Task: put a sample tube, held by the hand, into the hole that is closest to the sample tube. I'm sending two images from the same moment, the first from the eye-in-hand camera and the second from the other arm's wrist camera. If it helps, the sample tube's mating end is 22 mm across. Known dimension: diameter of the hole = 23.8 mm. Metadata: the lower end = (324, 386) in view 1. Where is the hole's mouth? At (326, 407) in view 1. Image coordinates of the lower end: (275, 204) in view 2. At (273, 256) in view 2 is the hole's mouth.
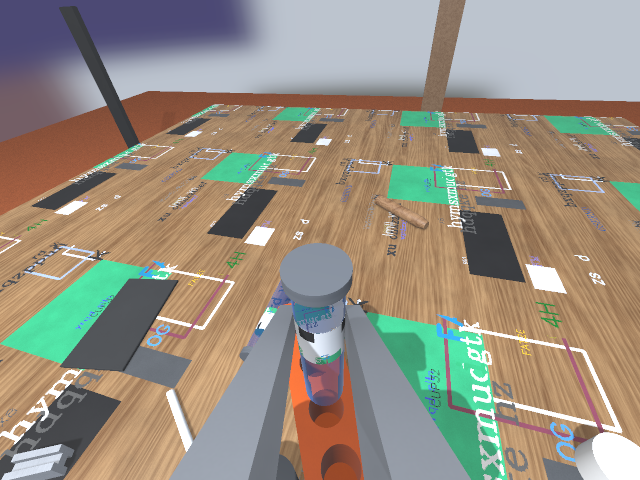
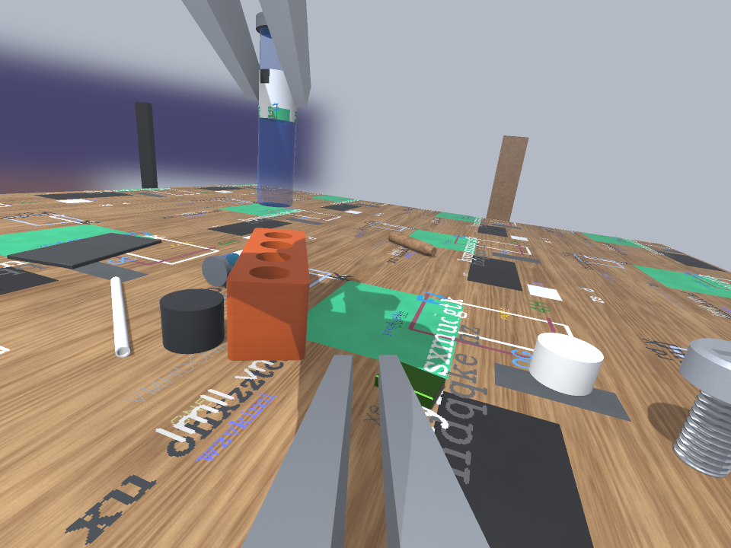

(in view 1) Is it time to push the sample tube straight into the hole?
Yes. It's lined up and straight, so guide it straight in.
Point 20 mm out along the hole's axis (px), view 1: (325, 395)
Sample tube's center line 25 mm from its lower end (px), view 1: (323, 366)
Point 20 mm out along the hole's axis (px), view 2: (274, 227)
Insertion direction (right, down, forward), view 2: [-0.11, 0.95, 0.30]
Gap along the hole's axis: 0.0348 m
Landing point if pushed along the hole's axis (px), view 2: (273, 257)
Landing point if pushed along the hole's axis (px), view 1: (326, 408)
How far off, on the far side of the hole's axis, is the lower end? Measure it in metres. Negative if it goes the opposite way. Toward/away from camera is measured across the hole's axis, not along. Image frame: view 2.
-0.0006
